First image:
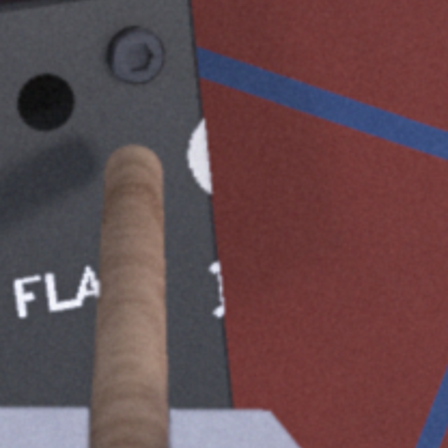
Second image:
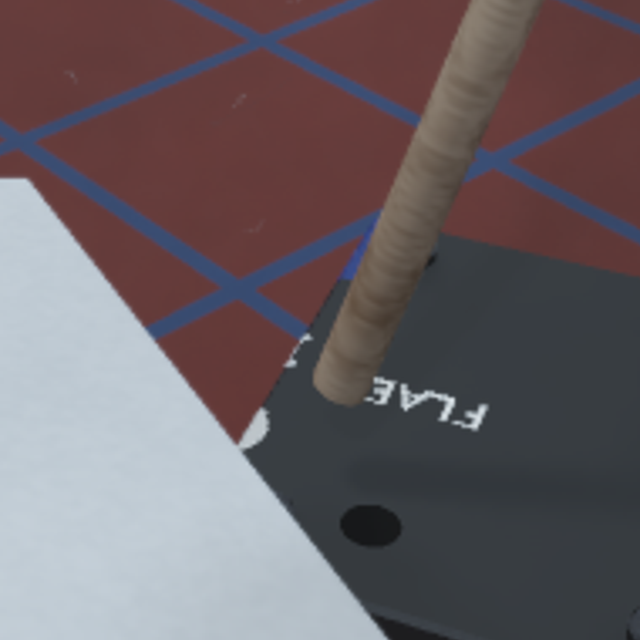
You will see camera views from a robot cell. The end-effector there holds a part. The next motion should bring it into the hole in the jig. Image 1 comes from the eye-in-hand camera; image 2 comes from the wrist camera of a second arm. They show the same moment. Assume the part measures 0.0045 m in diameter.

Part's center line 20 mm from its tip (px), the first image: [131, 271]
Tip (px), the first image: [133, 172]

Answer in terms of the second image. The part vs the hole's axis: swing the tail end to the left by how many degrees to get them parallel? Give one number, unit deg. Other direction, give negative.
16

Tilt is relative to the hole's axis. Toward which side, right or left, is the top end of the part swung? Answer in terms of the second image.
right

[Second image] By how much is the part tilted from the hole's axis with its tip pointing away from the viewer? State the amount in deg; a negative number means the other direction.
0
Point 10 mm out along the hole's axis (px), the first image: [74, 129]
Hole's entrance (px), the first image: [46, 102]
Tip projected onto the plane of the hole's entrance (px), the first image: [104, 145]
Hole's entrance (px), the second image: [370, 525]
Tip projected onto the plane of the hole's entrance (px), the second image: [335, 475]

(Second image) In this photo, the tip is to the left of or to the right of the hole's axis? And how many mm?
Left, 3.0 mm

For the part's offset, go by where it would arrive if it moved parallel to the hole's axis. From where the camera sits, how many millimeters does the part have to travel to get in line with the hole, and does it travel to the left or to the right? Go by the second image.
3.0 mm, to the right
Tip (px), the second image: [340, 385]
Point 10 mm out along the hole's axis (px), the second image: [376, 427]
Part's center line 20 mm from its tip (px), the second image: [426, 186]

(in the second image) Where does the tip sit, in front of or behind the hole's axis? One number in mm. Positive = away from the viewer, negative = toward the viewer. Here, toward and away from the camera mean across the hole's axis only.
5.4

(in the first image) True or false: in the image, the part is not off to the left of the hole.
True

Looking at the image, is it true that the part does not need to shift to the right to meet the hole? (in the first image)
Yes
